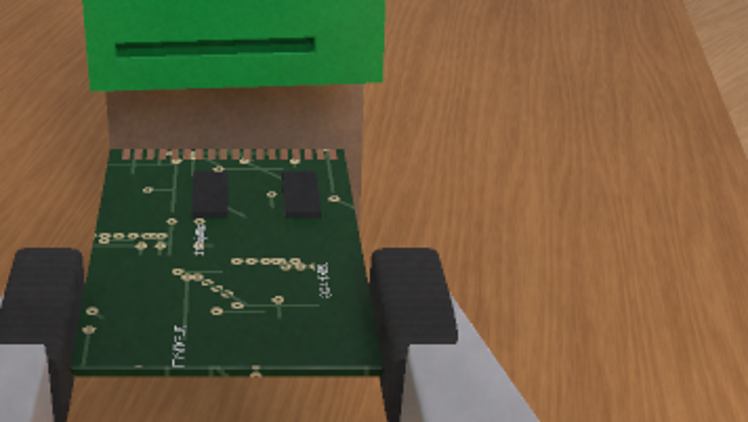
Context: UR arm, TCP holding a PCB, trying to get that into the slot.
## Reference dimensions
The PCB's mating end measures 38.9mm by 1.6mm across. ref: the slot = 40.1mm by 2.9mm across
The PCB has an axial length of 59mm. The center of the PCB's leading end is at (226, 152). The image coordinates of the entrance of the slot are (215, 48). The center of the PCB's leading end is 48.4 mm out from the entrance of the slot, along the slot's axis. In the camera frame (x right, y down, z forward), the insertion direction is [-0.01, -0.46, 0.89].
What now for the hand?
Tilt the PCB's rear end 5° toward the camera, pivoting on its leading end. Move the PCB 1.7 mm left and 2.7 mm toward the camera. Then guide it straight in.
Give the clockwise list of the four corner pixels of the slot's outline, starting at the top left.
(115, 44), (314, 38), (314, 52), (116, 58)
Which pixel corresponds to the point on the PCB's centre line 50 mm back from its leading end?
(226, 328)
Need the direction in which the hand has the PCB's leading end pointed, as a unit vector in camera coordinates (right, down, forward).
[0.00, -0.54, 0.84]
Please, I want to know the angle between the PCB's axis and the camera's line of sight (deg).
27°
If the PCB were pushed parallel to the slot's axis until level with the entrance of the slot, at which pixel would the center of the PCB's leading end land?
(223, 61)
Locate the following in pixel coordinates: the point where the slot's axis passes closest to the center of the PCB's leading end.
(216, 137)
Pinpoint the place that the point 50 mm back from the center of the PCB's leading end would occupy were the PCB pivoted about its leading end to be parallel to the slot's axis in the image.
(231, 300)
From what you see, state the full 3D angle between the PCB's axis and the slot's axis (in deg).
5°
